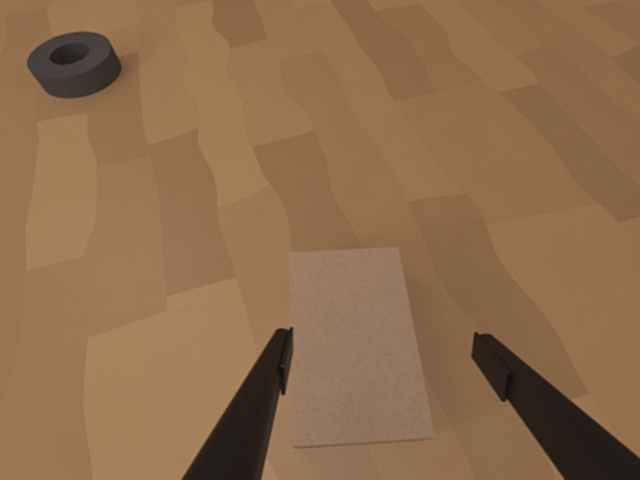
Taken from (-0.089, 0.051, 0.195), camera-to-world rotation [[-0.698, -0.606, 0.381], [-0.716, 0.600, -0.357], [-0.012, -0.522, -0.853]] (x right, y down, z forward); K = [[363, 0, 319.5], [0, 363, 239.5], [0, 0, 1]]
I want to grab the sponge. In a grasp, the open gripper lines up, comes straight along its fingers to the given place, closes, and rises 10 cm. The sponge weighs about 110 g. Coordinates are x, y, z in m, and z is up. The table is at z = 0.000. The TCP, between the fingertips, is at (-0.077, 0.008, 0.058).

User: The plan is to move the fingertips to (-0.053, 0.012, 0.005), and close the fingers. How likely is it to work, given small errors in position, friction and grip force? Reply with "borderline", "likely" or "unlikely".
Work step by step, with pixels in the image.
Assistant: Open fingertips: (264, 341) and (392, 344)
Their height above the table: 0.005 m
Way in: a finger hits the sponge at (406, 393).
Answer: unlikely
